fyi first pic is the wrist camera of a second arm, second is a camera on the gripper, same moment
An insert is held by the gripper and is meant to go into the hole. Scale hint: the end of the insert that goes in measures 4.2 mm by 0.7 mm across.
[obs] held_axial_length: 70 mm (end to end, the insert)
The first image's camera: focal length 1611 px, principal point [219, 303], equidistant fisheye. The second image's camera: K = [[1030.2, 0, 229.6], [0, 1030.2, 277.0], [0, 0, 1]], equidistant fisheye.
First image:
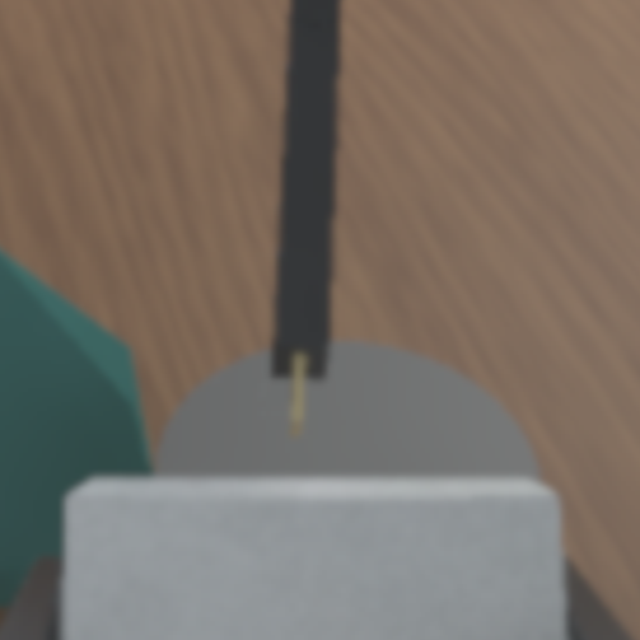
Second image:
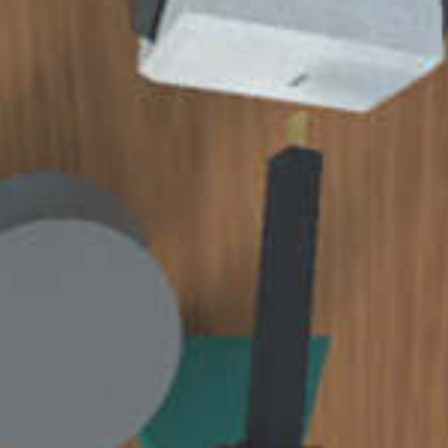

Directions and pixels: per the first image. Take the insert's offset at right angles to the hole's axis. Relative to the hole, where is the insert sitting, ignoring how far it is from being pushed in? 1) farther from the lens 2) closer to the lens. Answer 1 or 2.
2
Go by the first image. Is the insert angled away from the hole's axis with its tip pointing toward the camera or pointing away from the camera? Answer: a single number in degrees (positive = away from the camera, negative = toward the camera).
0
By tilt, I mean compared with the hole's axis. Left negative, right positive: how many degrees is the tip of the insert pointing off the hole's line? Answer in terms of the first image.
-3°
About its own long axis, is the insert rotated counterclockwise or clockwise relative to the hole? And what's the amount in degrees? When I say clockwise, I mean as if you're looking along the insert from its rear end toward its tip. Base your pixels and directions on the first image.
Can't tell exactly from this view: probably between 15° clockwise and 24° counterclockwise. I'd look again from closer, or from another side.
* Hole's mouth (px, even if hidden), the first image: [280, 511]
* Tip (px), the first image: [296, 429]
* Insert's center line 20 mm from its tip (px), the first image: [307, 192]
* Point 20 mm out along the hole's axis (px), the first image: [277, 270]
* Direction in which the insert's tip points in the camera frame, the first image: [-0.06, 0.93, -0.37]
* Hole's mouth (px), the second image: [298, 80]
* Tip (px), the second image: [297, 115]
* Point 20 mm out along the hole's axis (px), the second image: [296, 230]
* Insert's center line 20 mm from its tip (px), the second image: [286, 270]
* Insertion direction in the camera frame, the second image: [0.03, -0.99, 0.16]
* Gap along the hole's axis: 5.8 mm
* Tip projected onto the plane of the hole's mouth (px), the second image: [298, 72]
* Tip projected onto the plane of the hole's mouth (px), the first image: [297, 502]
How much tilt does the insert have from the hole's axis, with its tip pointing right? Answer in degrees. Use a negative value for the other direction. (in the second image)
3
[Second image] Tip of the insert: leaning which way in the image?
Right
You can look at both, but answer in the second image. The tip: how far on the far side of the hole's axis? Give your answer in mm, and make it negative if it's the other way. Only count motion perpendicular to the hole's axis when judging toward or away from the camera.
-2.9
